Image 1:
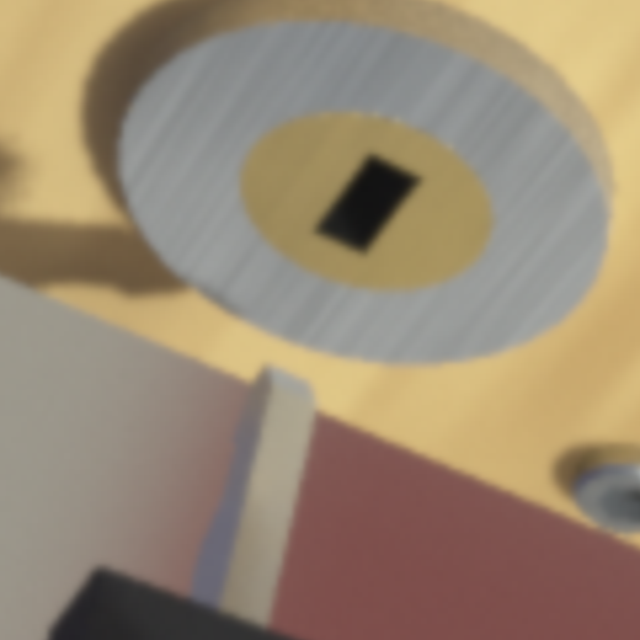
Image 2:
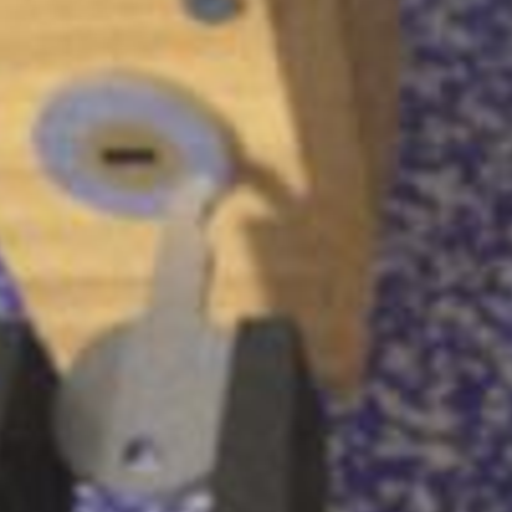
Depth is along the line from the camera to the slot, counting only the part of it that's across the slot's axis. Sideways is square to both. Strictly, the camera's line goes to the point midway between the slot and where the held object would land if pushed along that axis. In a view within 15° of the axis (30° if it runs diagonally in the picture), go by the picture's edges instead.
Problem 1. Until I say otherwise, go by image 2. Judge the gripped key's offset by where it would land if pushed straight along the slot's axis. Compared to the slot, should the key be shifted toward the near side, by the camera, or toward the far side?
Toward the far side, 4.1 mm.
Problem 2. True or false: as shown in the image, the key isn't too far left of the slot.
True
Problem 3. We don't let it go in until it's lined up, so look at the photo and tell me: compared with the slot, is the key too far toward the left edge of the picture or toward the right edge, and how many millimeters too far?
Toward the right edge, 8.8 mm
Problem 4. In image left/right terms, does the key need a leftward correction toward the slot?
Yes
